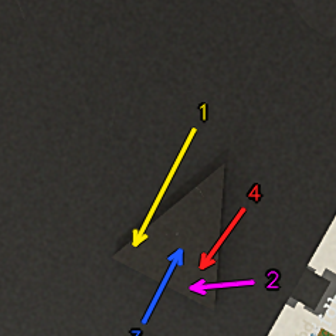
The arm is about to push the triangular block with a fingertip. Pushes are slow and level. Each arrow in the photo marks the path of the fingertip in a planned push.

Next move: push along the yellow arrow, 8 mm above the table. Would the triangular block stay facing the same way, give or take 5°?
No

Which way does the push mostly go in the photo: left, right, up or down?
down

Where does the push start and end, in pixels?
From (194, 129) to (135, 243)
